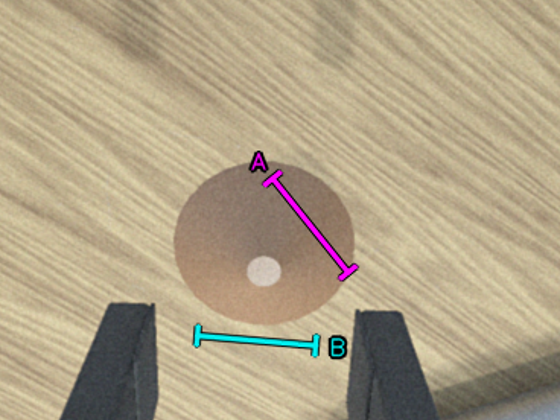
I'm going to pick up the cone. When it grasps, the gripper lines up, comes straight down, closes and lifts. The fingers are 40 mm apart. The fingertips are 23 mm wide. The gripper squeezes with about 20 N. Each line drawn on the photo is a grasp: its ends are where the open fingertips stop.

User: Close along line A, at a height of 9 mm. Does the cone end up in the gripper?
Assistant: No.
